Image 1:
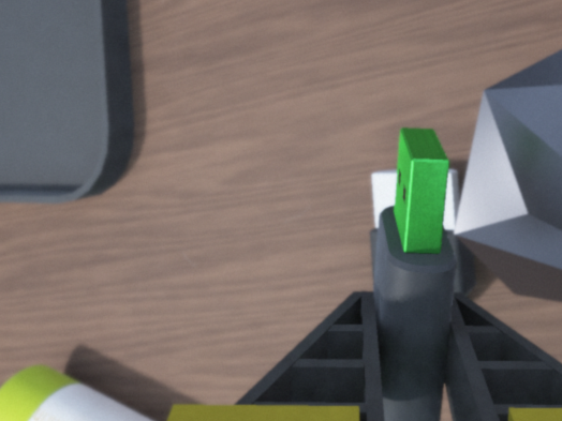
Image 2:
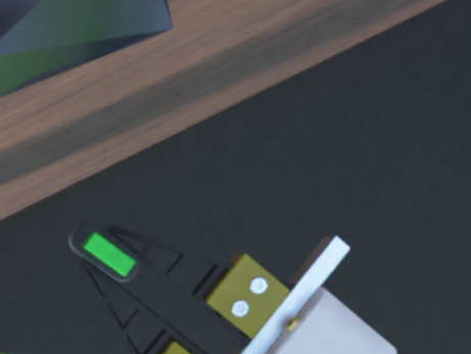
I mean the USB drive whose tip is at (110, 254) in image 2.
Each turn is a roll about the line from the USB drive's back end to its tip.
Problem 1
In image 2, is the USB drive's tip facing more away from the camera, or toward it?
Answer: toward
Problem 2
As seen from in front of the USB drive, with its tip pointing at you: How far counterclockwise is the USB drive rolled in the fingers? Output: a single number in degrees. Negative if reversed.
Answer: 3
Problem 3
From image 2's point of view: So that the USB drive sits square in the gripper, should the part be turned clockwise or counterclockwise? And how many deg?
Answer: clockwise, 3°
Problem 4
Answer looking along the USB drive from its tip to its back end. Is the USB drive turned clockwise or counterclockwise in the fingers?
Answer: counterclockwise
